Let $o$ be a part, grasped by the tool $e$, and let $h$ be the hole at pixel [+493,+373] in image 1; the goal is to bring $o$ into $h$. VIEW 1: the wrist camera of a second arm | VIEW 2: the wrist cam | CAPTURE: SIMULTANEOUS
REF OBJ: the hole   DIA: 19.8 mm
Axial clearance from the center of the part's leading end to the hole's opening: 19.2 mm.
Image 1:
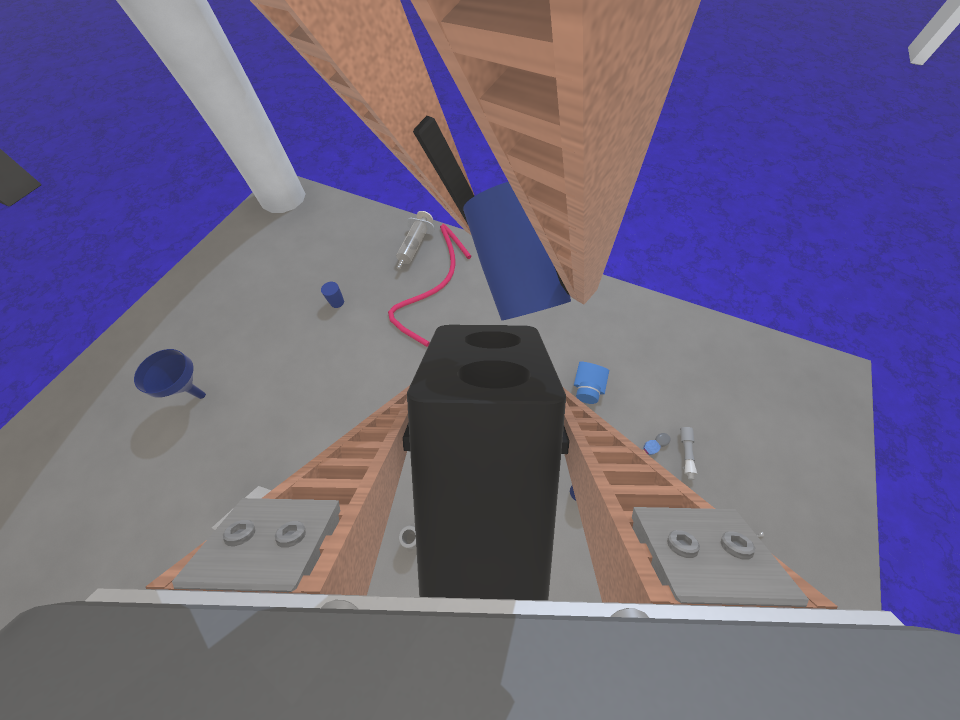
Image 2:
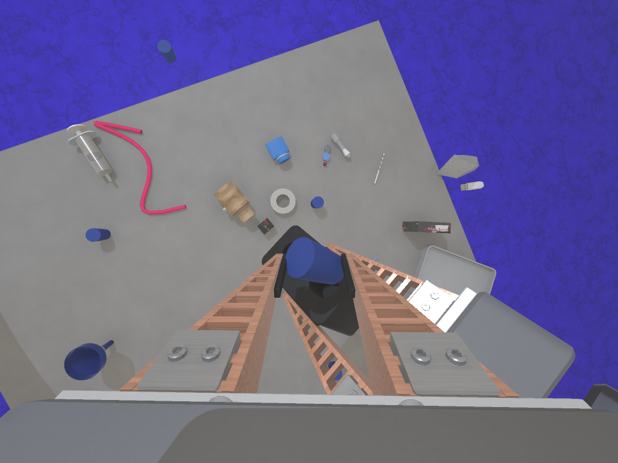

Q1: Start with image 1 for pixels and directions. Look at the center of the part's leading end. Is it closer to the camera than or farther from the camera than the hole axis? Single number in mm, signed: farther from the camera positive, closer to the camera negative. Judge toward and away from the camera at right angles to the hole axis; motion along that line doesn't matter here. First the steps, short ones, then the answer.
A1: Image 1: leading end at (535, 311), hole at (493, 373)
Image 2: leading end at (333, 269), hole at (323, 282)
Let g be the gap along the axis, d the offset away from image 1's camera, and s the offset to the right in image 1
s ≈ 9.9 mm
In image 1 it looks 14.8 mm out along the axis: 0.92 g + 0.38 d - 0.02 s = 14.8
In image 2 it looks 0.1 mm out along the axis: 0.41 g + 0.9 d - 0.12 s = 0.1
Solving: g = 19.4 mm, d = -7.4 mm
Answer: -7.4
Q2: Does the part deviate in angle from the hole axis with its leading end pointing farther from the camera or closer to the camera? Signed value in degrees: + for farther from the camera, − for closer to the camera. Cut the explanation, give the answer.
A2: -13
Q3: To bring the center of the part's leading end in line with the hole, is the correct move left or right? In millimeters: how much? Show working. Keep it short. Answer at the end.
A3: Leading end at (535, 311), hole at (493, 373)
Gap along the axis ≈ 19.2 mm
Pushed straight in, it lands at (531, 385)
Its miss has a component of 38.0 px right
Scale that way ≈ 3.84 px/mm
Offset = 38.0 / 3.84 = 9.9 mm
Answer: left, 9.9 mm
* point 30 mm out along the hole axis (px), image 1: (496, 260)
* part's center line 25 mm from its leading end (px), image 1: (507, 205)
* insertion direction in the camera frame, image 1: [0.00, 0.94, 0.33]
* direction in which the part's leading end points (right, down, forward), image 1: [0.27, 0.96, 0.08]
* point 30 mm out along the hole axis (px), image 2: (305, 267)
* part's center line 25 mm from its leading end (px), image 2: (301, 258)
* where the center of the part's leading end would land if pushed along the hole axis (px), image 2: (342, 278)
